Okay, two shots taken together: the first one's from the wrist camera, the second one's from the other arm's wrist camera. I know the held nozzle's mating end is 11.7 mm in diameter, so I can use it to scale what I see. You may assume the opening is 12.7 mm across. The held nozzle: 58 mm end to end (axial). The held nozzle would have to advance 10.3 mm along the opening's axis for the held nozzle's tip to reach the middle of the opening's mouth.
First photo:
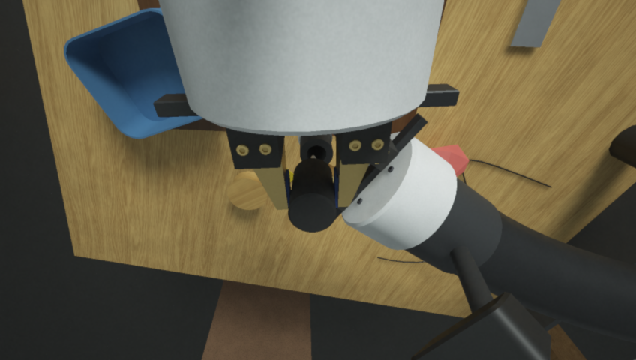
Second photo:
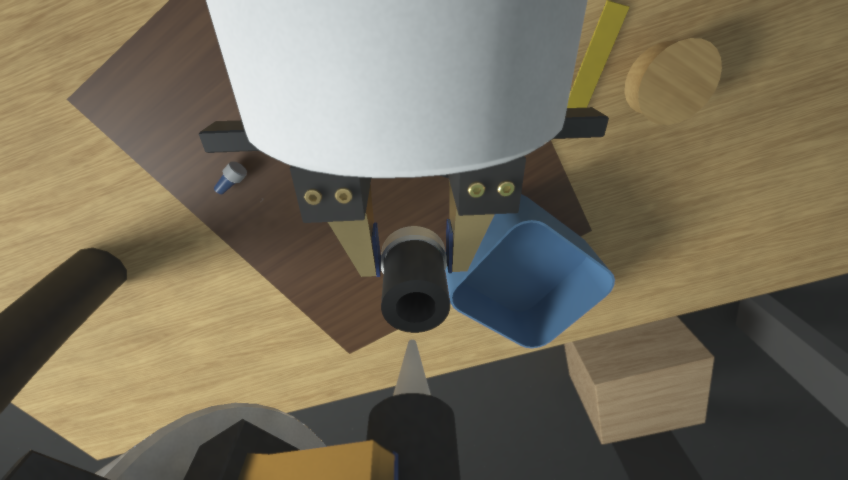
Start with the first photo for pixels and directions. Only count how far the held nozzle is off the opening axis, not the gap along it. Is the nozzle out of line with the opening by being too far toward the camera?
Yes

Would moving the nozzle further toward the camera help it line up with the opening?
No

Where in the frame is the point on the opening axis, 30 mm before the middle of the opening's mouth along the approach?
x=318, y=179

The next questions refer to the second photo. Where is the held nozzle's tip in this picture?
x=412, y=342

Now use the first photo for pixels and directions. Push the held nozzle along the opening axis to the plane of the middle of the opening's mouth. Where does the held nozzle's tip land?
x=312, y=149

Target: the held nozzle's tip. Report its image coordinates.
x=313, y=157

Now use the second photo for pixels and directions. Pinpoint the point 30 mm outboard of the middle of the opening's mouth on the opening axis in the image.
x=419, y=391

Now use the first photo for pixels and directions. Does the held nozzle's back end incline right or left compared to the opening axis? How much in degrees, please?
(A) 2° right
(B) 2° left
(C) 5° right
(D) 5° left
B

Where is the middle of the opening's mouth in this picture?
x=316, y=154

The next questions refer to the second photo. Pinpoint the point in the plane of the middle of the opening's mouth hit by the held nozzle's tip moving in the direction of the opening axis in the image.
x=411, y=317

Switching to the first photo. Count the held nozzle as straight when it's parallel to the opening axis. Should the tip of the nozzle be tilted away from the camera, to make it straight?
No

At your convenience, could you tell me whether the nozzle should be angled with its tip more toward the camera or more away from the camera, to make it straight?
Toward

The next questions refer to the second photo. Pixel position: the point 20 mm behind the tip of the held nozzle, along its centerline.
x=411, y=406

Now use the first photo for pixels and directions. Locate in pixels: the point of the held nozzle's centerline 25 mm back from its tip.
x=312, y=177

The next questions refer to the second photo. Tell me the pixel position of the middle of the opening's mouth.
x=415, y=307
